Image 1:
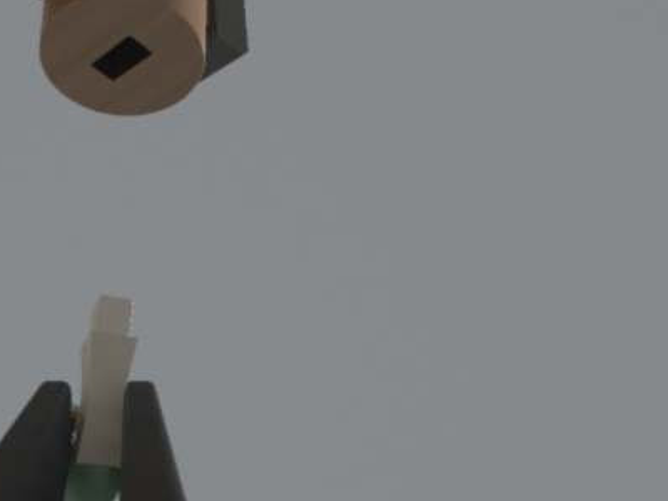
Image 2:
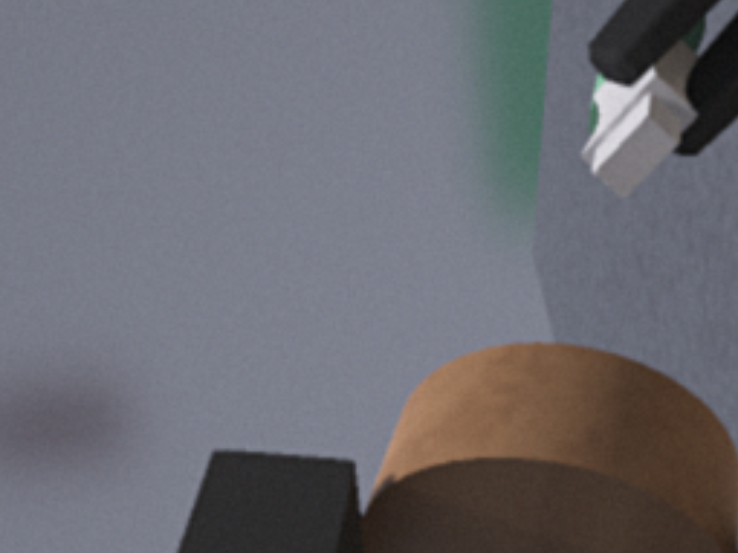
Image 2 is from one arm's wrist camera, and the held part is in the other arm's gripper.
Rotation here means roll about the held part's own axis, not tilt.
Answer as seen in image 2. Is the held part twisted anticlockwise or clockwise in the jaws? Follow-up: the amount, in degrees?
anticlockwise, 11°
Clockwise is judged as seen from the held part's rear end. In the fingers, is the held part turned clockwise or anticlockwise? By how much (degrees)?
clockwise, 11°
